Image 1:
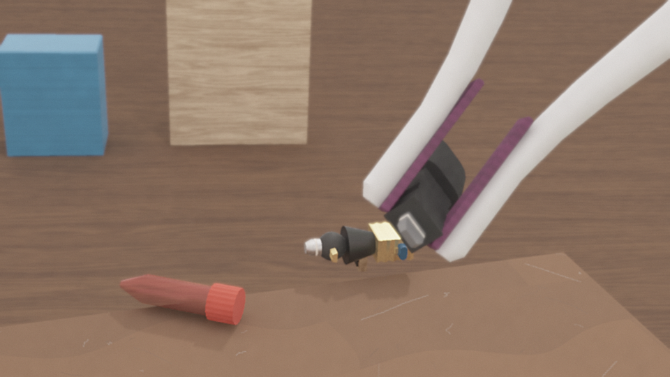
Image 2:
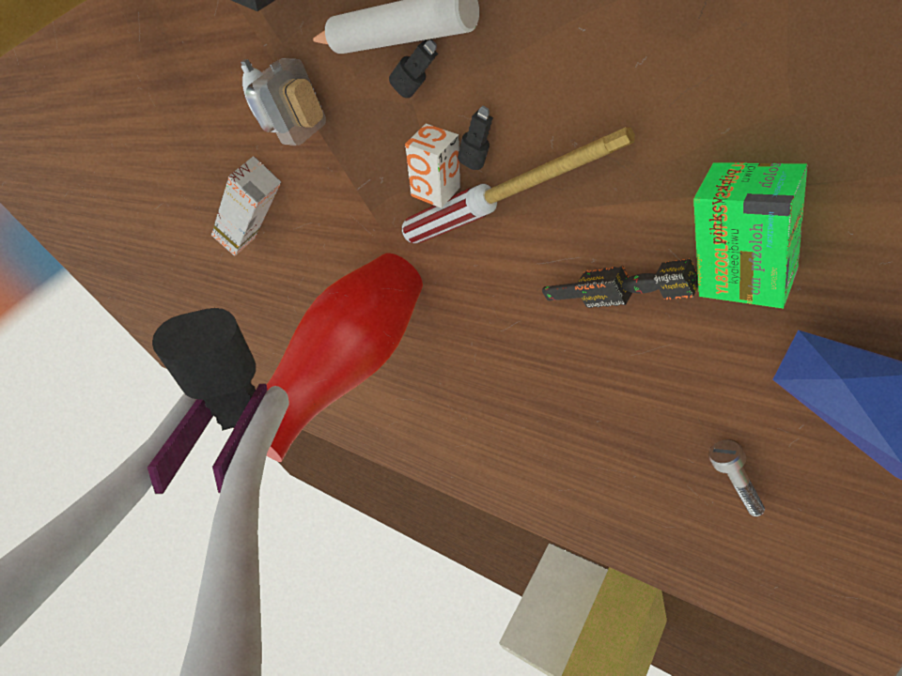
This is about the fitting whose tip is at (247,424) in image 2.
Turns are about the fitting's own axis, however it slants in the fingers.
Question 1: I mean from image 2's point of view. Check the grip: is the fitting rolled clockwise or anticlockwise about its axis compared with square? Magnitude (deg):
17° anticlockwise
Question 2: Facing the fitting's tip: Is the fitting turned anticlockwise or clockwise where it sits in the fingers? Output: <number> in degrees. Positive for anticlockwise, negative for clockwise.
-17
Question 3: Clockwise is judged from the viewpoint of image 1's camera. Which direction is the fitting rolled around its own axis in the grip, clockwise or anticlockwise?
clockwise
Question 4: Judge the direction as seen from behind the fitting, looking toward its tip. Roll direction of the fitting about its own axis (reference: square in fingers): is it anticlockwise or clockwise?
anticlockwise
